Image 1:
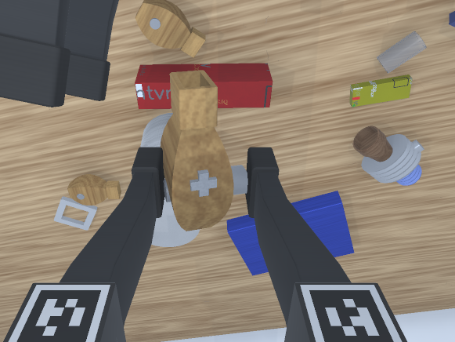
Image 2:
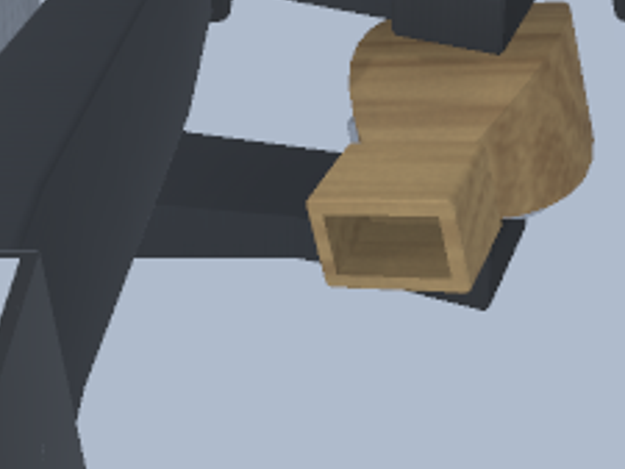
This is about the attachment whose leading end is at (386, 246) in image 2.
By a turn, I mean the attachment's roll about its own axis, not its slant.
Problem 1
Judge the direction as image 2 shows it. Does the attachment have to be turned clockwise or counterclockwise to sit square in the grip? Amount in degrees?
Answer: Clockwise, 13.5°
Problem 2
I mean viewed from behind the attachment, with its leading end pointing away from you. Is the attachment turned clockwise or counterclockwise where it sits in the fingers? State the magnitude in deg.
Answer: Clockwise, 13.5°
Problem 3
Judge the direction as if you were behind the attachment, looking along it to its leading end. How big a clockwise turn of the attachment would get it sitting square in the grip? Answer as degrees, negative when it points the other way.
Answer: -13.5
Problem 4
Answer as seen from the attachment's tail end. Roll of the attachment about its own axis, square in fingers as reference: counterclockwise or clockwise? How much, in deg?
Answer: Clockwise, 13.5°
